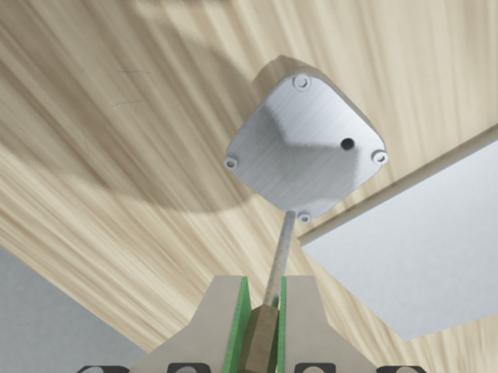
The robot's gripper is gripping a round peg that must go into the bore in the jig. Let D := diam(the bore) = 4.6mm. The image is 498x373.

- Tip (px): [290, 214]
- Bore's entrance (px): [347, 144]
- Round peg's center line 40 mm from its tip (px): [264, 329]
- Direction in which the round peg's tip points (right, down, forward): [0.15, -0.52, 0.84]
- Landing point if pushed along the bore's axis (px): [292, 194]

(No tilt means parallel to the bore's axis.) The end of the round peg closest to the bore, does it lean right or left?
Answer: It leans right.

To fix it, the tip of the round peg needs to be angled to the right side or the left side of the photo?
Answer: It needs to be angled to the left side.

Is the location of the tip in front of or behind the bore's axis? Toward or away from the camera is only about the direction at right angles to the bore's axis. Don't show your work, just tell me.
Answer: Behind

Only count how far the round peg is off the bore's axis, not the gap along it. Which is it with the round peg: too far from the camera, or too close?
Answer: Too far from the camera, 20.7 mm.
